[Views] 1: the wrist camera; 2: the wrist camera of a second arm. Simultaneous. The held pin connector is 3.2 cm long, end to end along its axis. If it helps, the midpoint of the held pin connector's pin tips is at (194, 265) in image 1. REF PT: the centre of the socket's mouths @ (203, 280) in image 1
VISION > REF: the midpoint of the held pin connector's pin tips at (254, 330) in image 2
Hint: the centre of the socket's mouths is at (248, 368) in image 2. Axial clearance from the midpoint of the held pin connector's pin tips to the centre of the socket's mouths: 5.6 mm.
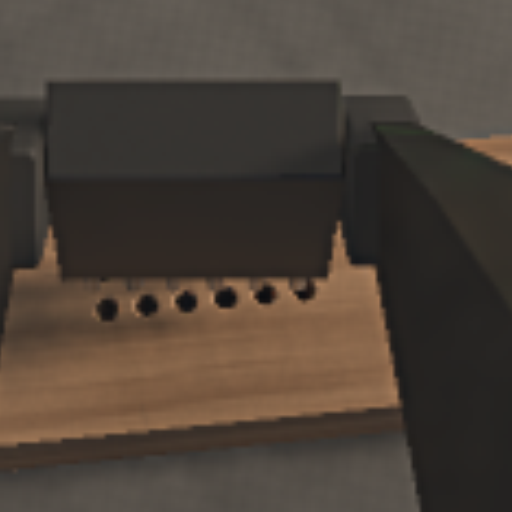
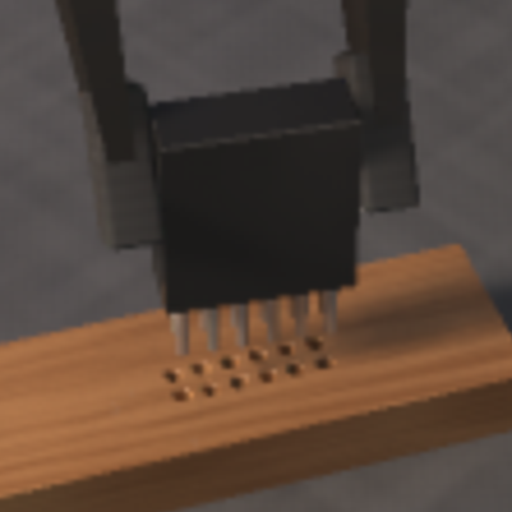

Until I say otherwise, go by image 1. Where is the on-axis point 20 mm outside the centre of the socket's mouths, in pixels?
(204, 203)
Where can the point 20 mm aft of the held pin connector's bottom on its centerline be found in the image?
(194, 185)
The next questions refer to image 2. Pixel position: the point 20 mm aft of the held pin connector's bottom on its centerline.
(253, 198)
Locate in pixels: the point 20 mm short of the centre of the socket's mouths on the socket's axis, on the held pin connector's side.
(247, 240)
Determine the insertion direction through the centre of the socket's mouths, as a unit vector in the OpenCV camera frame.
[-0.02, 0.65, 0.76]
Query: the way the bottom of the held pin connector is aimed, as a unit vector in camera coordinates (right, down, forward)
[-0.02, 0.65, 0.76]
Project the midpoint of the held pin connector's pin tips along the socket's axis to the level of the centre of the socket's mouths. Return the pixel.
(254, 365)
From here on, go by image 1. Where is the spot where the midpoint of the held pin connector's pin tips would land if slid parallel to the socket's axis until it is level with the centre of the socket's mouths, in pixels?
(194, 285)
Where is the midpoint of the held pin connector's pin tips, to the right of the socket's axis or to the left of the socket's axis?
left
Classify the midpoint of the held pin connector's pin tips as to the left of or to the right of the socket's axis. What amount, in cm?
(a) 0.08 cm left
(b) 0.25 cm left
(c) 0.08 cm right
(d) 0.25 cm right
a
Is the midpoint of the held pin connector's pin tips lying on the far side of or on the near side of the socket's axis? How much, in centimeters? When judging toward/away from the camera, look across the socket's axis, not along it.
0.05 cm to the near side
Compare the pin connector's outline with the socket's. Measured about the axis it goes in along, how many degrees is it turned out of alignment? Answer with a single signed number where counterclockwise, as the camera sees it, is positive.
-5 degrees
